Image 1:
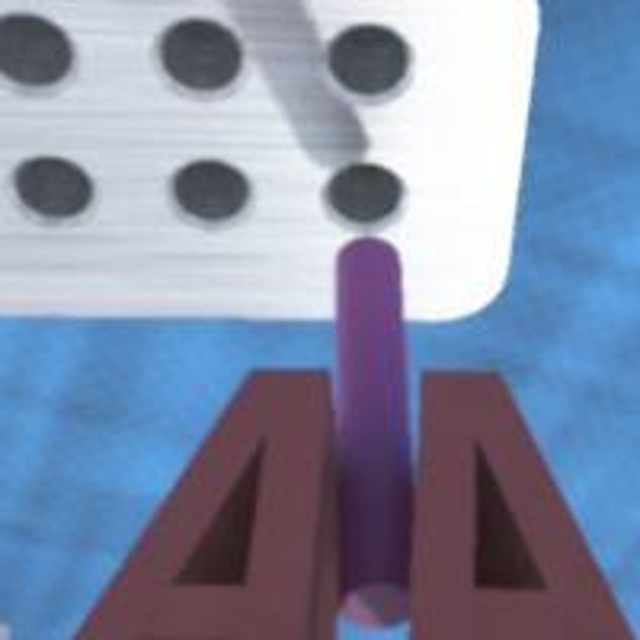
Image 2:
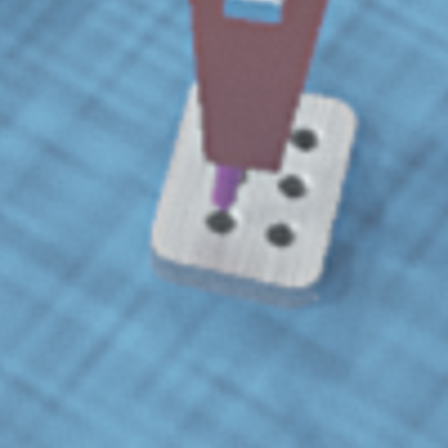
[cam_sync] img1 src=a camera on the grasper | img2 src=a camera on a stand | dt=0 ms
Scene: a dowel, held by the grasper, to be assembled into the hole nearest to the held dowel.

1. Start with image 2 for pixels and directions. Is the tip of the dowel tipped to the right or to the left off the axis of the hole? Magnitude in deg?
Left, 2°
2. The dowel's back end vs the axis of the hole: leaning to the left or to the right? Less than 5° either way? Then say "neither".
neither
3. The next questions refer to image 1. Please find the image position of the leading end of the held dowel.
(368, 260)
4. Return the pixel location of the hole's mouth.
(365, 198)
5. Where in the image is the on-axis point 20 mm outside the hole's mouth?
(374, 388)
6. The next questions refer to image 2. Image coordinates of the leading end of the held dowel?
(223, 200)
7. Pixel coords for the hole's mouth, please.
(221, 220)
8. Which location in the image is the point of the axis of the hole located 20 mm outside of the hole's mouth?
(229, 160)
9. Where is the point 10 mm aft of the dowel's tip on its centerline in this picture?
(228, 170)
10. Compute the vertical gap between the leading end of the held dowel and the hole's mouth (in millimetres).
6.7 mm
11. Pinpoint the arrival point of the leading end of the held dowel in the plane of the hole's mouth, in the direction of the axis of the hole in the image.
(220, 220)
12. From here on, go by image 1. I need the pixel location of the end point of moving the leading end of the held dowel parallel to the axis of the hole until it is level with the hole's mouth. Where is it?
(365, 201)
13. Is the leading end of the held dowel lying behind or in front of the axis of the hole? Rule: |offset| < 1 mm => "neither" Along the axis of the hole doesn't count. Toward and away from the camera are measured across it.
neither
